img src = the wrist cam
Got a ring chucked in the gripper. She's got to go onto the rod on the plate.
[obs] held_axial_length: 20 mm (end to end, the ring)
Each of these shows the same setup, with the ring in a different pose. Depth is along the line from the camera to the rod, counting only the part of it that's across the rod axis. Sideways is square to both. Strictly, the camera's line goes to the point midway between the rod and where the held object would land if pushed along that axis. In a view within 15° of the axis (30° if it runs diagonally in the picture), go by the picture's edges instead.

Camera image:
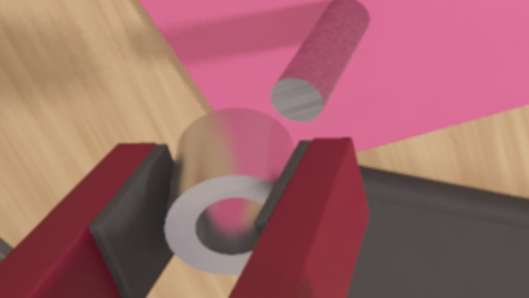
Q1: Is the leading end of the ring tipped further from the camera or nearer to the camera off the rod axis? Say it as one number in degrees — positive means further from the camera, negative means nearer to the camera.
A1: 13
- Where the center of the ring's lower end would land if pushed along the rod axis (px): (279, 89)
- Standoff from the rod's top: 21.2 mm

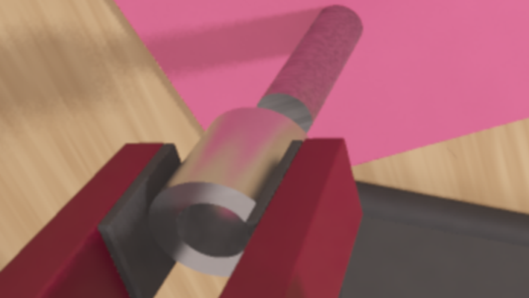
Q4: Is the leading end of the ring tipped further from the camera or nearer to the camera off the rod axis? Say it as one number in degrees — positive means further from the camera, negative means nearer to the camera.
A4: 0
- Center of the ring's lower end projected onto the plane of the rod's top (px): (283, 116)
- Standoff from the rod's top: 10.9 mm

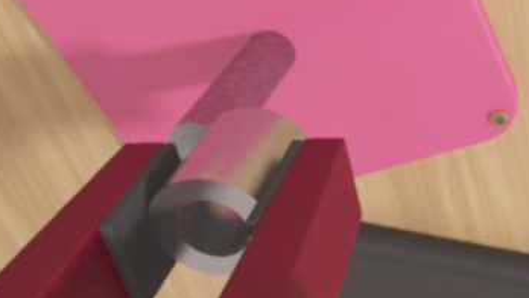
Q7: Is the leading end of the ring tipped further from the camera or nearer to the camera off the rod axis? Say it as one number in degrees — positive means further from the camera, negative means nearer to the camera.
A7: 0
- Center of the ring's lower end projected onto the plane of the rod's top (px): (271, 138)
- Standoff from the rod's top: 4.3 mm
